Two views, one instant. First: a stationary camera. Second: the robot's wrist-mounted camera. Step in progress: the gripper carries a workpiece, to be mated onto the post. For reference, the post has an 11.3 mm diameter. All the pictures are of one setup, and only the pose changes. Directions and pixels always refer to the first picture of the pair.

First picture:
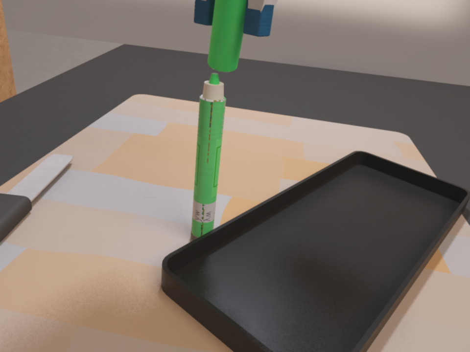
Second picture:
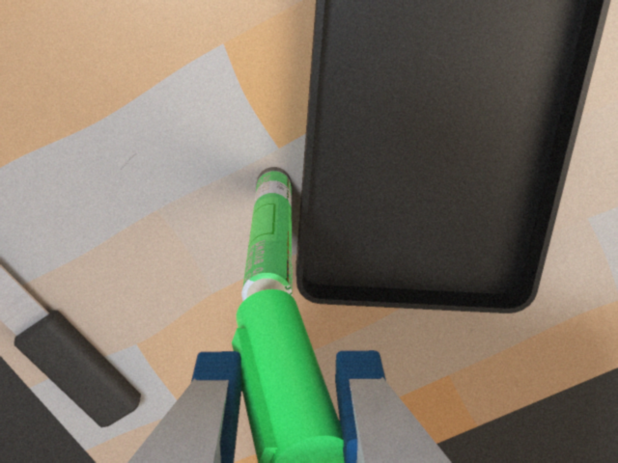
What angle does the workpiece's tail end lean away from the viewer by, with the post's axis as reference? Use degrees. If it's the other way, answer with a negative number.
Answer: -17

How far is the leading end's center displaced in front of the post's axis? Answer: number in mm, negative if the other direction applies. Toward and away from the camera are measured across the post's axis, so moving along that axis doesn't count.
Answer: -3.5

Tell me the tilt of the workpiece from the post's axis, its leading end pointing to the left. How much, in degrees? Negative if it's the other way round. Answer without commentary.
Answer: 3
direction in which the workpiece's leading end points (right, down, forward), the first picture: [-0.16, 0.70, 0.70]

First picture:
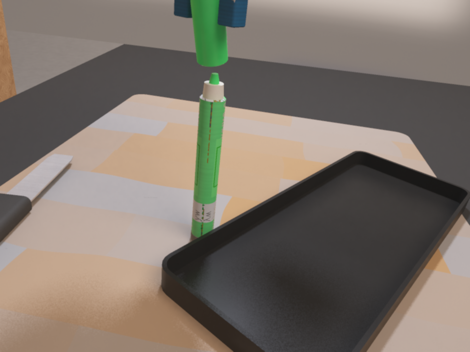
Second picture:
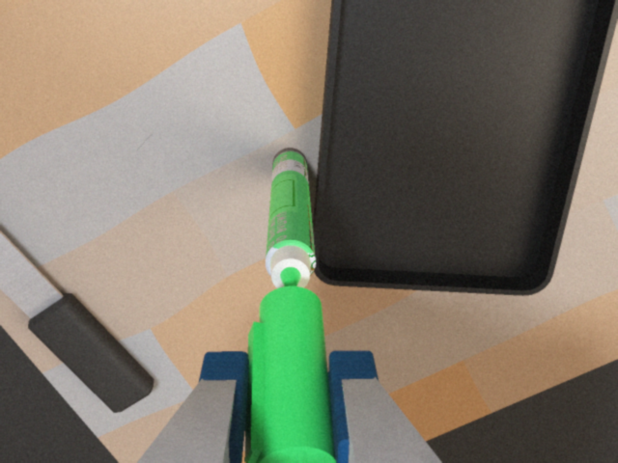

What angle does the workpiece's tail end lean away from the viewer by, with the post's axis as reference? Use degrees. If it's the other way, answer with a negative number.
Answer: -13

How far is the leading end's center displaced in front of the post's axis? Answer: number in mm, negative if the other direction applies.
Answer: 2.0

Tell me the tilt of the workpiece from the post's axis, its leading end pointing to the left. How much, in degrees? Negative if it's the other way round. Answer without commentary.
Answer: -9
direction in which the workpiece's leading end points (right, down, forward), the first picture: [0.04, 0.76, 0.65]

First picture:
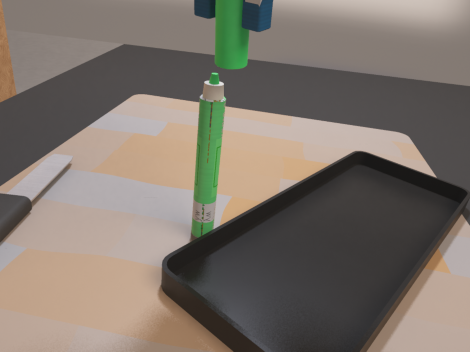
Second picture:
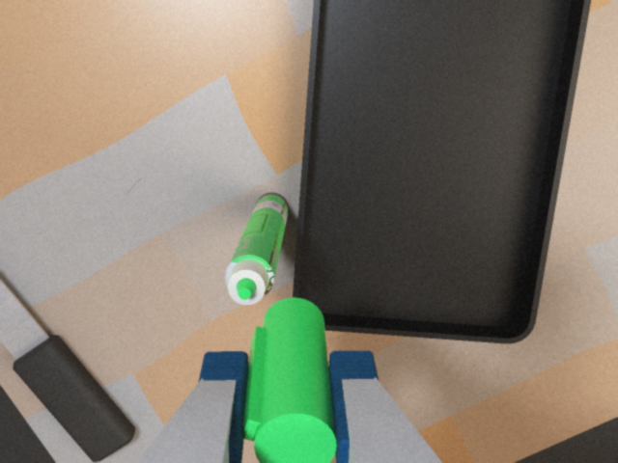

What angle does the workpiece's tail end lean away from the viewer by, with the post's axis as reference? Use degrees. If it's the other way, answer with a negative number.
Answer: -9

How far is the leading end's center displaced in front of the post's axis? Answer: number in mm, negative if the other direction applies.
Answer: 12.1

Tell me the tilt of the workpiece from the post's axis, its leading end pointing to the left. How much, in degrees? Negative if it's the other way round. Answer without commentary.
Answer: -3
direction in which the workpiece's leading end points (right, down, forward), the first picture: [-0.04, 0.80, 0.59]

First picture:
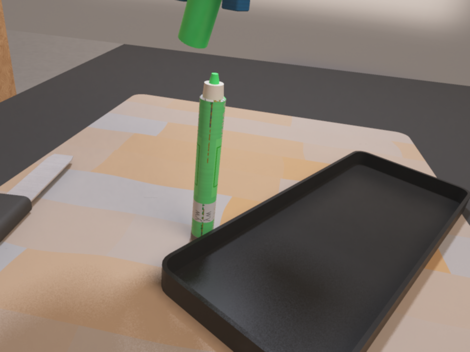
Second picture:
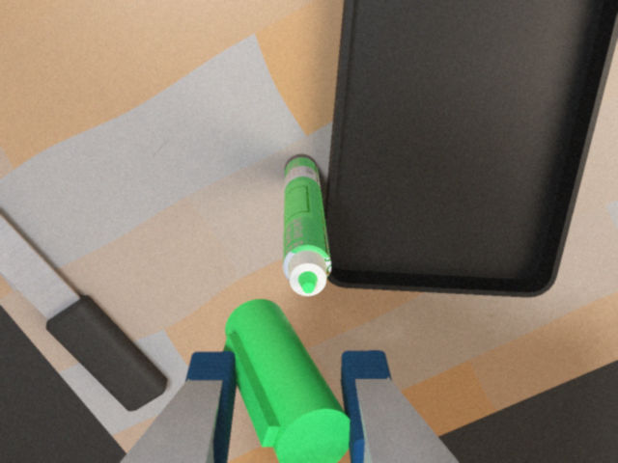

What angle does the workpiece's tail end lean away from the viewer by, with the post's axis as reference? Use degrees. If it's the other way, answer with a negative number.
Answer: -13

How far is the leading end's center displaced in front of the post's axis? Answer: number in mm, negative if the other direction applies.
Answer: -6.7

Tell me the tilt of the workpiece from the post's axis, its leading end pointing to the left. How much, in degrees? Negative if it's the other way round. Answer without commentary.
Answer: 13
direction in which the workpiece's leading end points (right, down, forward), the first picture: [-0.34, 0.72, 0.60]

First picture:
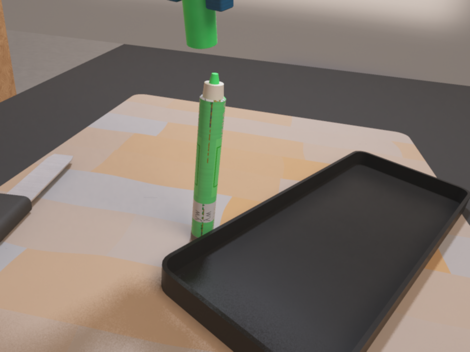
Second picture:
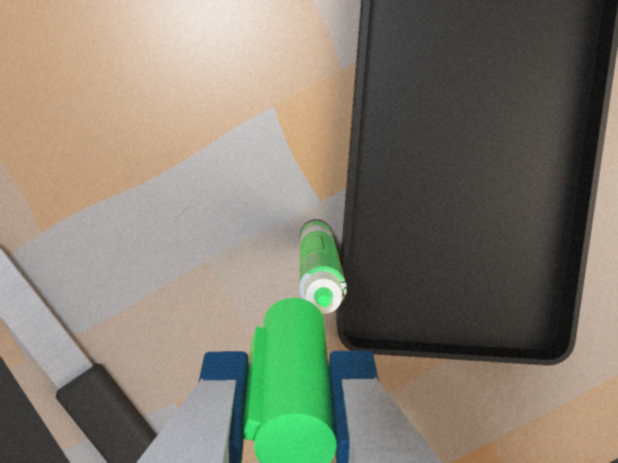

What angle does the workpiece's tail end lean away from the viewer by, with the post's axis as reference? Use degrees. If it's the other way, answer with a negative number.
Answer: -11

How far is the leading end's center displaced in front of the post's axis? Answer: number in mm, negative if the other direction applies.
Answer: -3.8

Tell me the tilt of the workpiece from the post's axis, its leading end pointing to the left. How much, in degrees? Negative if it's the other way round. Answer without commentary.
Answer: -8
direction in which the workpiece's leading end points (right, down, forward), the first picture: [0.03, 0.77, 0.63]

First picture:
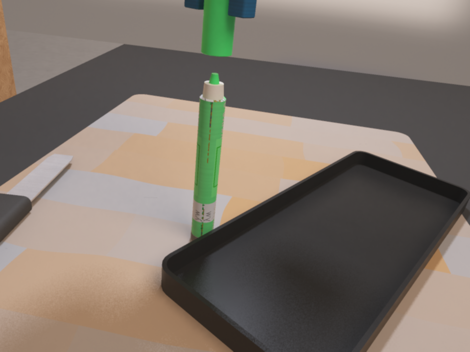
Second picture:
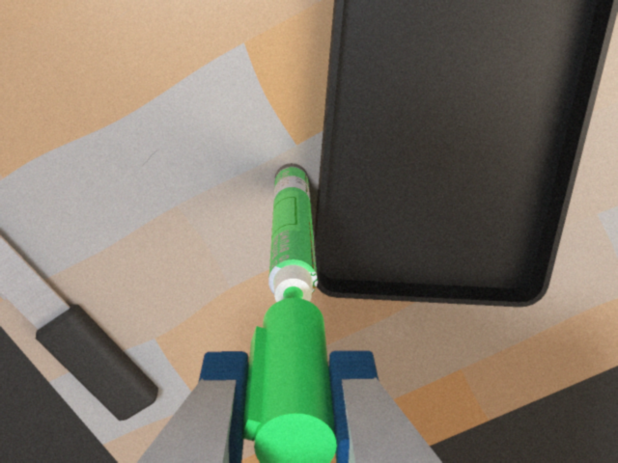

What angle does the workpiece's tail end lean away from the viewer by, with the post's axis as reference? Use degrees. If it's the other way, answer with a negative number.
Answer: 0

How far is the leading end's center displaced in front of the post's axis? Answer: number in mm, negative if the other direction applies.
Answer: 0.0

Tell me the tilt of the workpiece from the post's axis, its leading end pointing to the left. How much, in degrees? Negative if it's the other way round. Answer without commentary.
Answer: 0
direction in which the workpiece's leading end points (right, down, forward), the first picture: [-0.10, 0.88, 0.46]
